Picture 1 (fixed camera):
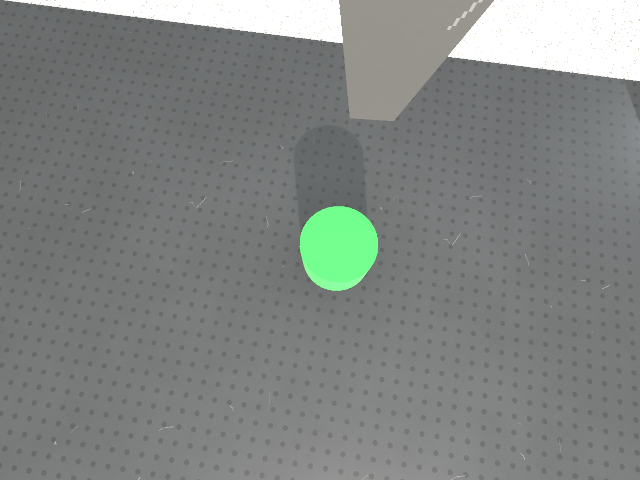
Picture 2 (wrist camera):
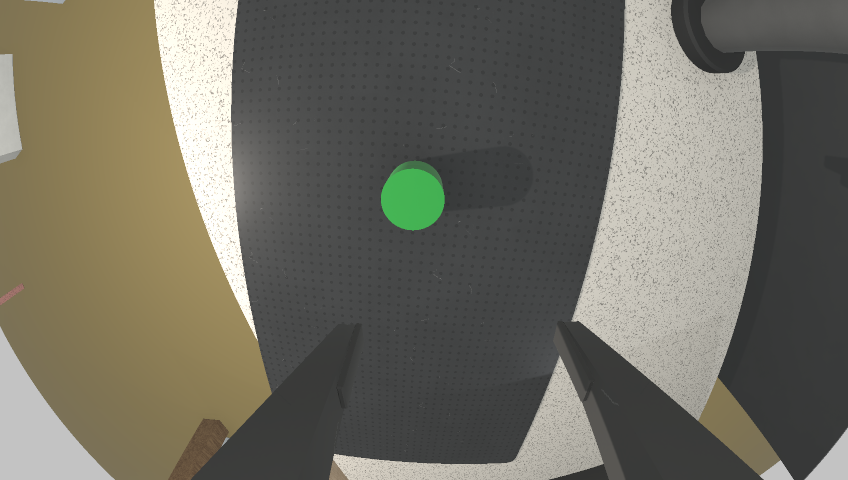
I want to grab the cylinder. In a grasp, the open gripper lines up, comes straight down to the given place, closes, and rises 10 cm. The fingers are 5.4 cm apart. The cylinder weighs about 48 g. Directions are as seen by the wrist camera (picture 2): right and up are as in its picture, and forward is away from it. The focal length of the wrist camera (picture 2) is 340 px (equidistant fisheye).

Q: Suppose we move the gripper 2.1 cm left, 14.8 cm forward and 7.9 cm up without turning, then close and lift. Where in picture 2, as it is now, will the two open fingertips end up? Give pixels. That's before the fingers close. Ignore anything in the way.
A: [371, 165] and [447, 165]

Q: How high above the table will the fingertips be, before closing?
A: 1.6 cm

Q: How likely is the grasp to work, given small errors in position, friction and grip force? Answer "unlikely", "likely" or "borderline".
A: unlikely

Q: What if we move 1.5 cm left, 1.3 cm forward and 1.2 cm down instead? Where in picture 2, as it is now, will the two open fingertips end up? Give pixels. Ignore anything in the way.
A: [325, 354] and [492, 357]

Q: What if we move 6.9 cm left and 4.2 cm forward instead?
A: [229, 298] and [343, 304]

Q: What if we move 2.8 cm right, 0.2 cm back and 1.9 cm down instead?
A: [464, 397] and [630, 380]
